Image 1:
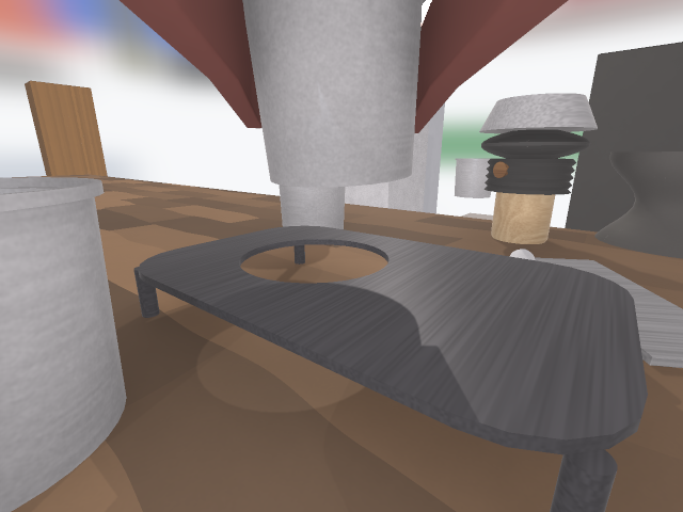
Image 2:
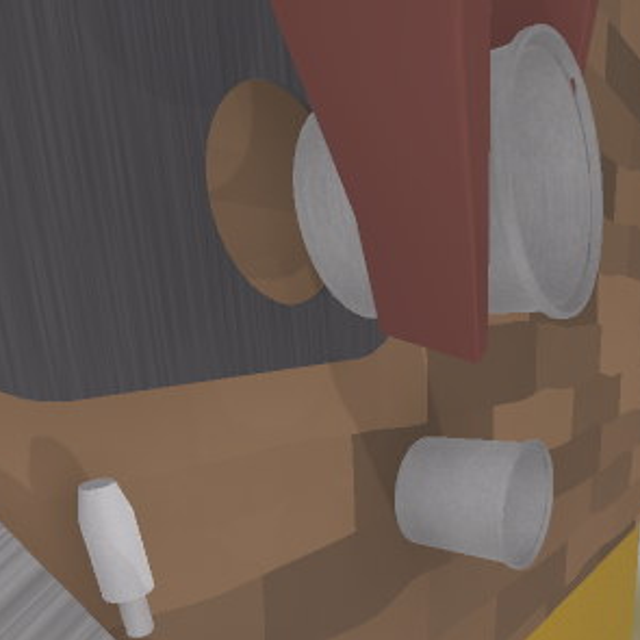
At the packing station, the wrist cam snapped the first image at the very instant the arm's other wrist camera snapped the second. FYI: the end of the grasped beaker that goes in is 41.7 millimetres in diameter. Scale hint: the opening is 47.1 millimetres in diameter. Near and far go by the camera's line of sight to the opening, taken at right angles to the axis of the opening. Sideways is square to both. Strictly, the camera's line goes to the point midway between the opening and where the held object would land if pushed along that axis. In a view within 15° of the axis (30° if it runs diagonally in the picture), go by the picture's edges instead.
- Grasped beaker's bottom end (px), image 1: (340, 175)
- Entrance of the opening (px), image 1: (315, 256)
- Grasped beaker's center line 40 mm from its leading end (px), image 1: (333, 17)
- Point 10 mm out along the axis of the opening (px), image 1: (314, 226)
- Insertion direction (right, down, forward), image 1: [0.00, 0.96, 0.29]
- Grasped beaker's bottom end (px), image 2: (362, 214)
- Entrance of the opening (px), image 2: (287, 198)
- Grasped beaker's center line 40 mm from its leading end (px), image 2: (539, 185)
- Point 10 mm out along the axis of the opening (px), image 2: (322, 196)
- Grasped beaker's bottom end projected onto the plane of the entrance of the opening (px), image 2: (268, 219)
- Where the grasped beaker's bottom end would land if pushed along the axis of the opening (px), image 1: (340, 256)
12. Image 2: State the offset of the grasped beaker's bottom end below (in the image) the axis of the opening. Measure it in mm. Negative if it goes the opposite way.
4.1
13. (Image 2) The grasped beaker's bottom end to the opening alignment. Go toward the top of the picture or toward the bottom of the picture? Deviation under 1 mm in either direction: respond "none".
Up
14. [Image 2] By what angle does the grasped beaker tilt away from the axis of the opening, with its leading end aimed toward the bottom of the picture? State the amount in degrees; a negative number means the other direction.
5
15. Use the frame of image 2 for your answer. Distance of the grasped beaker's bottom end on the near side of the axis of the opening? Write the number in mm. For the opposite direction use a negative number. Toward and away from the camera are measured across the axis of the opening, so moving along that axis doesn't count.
7.2
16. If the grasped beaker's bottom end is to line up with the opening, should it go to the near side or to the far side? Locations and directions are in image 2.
Far side
